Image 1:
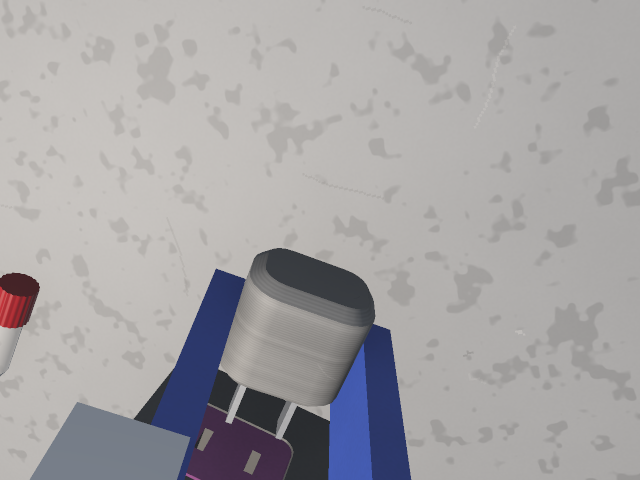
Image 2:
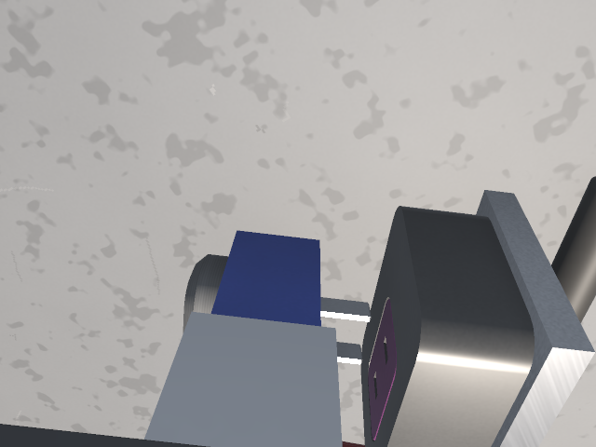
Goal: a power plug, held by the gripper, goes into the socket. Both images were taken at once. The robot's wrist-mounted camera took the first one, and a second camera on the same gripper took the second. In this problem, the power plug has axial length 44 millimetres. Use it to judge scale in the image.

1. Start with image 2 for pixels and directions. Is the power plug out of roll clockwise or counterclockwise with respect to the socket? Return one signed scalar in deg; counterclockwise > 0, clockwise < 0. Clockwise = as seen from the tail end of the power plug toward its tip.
11
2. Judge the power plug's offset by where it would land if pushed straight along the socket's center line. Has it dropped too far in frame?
No
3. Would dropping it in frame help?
Yes
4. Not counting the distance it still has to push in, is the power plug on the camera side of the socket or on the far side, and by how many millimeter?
On the far side, 4 mm.
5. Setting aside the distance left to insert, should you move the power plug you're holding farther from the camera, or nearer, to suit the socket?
Nearer
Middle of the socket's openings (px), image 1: (228, 450)
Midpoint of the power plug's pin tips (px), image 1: (254, 423)
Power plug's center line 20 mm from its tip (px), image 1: (281, 360)
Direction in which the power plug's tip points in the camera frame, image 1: [-0.36, 0.85, 0.39]
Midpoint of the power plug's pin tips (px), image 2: (365, 333)
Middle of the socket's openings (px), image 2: (380, 368)
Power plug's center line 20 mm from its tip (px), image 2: (285, 324)
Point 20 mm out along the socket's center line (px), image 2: (297, 359)
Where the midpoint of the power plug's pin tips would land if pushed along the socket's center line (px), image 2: (380, 335)
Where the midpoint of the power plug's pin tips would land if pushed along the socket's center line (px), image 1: (249, 433)
